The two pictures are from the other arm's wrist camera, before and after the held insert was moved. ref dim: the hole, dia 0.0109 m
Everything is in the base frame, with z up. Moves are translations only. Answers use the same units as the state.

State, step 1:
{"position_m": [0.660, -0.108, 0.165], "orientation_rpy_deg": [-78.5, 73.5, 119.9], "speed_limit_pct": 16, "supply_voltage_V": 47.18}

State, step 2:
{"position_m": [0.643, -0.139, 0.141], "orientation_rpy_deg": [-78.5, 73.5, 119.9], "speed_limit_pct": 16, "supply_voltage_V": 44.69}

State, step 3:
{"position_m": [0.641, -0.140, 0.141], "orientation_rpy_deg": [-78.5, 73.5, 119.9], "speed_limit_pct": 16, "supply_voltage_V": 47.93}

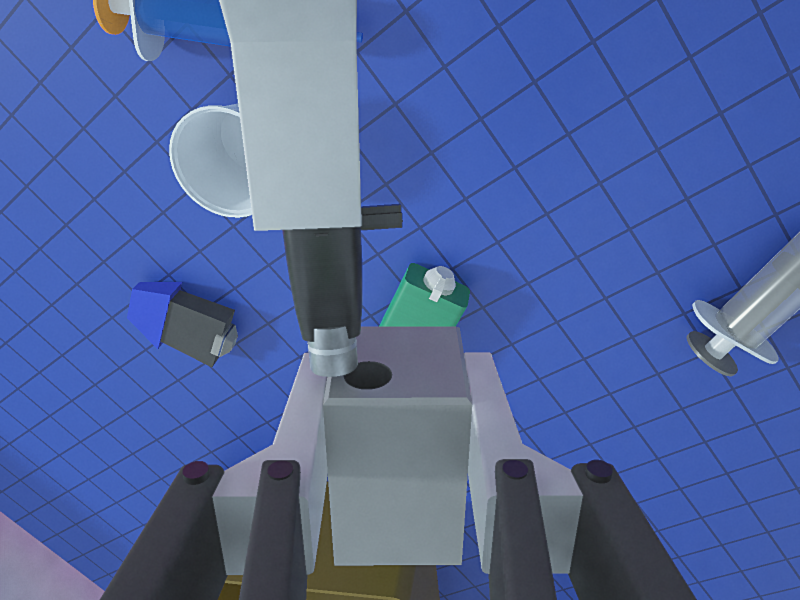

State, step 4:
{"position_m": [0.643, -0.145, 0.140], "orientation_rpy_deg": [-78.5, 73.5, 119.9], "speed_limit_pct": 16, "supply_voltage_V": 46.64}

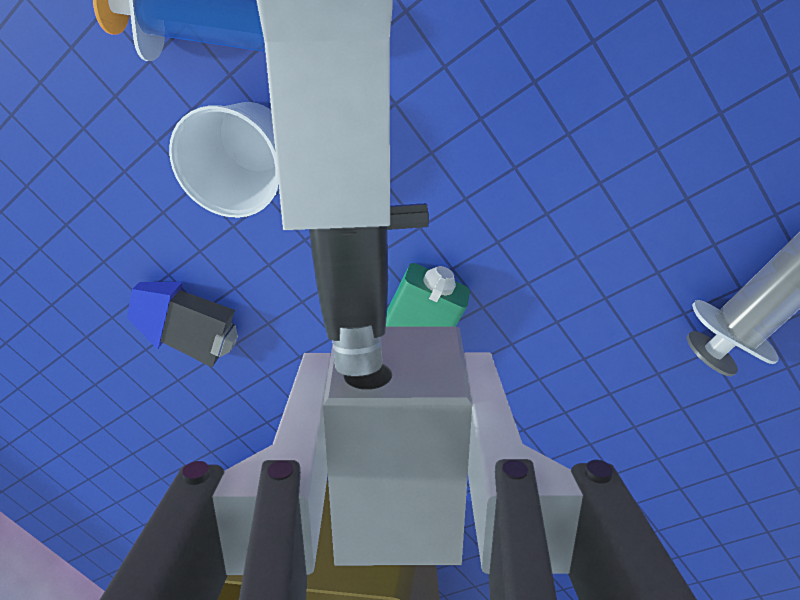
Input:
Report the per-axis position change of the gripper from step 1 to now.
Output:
[-0.017, -0.037, -0.025]

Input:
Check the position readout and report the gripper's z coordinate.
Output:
0.140 m

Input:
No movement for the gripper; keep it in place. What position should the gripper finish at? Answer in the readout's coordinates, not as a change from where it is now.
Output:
[0.643, -0.145, 0.140]
